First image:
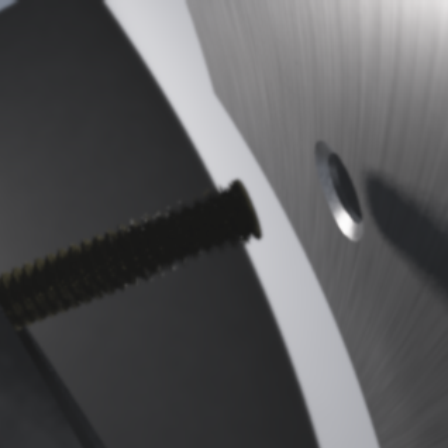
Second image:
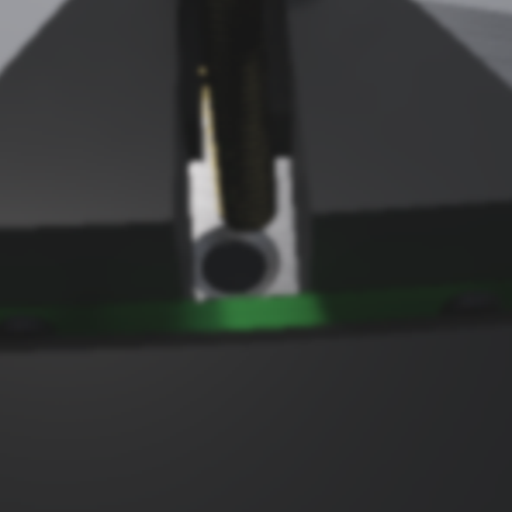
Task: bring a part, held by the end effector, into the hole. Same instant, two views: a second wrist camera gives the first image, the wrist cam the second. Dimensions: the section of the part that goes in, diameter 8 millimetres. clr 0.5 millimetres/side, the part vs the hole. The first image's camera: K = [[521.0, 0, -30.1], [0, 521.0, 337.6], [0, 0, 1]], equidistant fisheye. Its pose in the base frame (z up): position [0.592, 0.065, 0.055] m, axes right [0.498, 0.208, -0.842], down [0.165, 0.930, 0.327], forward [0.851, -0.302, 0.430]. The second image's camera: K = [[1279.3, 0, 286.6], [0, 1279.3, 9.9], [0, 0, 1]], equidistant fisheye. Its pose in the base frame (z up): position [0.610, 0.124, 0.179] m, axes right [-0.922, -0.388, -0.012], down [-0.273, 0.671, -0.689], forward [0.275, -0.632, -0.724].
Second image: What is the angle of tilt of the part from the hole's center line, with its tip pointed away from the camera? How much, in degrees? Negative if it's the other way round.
-1.4
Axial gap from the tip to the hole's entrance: 11.8 mm

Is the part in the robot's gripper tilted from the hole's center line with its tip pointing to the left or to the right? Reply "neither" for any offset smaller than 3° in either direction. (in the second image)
neither

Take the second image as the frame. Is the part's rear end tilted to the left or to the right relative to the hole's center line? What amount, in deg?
Left, 0.5°
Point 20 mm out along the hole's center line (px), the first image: (194, 247)
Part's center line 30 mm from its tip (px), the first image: (28, 294)
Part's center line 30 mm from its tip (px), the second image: (235, 48)
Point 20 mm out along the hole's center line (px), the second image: (226, 174)
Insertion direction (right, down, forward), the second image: [0.01, 0.69, 0.72]
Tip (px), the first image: (250, 208)

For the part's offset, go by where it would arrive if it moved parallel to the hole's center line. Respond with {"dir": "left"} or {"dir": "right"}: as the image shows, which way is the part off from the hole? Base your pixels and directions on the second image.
{"dir": "right"}
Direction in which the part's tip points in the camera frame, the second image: [0.02, 0.71, 0.71]
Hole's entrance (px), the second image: (233, 262)
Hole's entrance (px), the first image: (338, 191)

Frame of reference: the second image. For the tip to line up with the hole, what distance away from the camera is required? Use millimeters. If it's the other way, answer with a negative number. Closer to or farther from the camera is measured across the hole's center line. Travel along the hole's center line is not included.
-0.1
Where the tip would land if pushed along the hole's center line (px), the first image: (335, 175)
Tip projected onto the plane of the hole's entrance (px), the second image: (251, 260)
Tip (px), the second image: (248, 210)
